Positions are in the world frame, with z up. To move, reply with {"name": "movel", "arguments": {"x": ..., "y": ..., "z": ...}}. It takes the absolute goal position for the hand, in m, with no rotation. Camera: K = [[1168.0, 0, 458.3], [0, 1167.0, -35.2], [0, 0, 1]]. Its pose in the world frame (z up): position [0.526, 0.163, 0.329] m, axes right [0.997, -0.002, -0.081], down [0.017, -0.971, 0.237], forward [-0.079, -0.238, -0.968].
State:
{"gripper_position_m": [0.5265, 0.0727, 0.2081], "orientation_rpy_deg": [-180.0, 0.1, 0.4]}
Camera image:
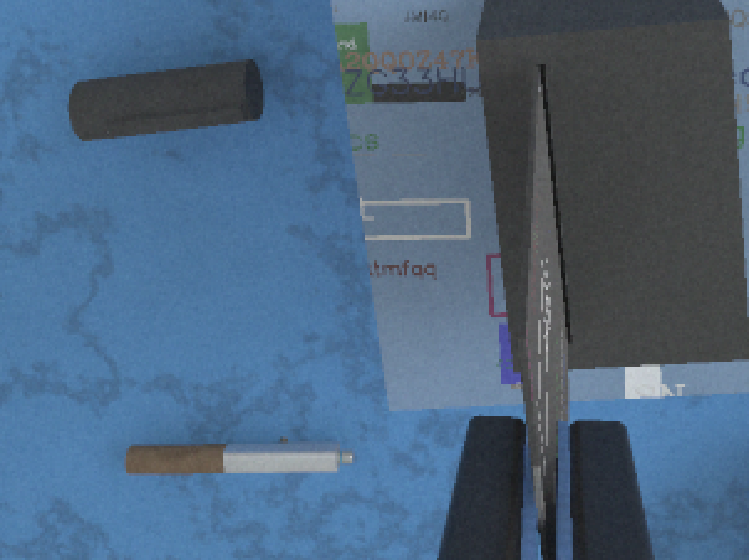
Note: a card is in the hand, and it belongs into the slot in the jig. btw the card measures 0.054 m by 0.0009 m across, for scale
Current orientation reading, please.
[-180.0, 0.1, 0.4]
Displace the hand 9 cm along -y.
{"name": "movel", "arguments": {"x": 0.5265, "y": -0.0173, "z": 0.2081}}
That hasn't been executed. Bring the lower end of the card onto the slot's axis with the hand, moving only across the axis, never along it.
{"name": "movel", "arguments": {"x": 0.5270, "y": 0.0718, "z": 0.2081}}
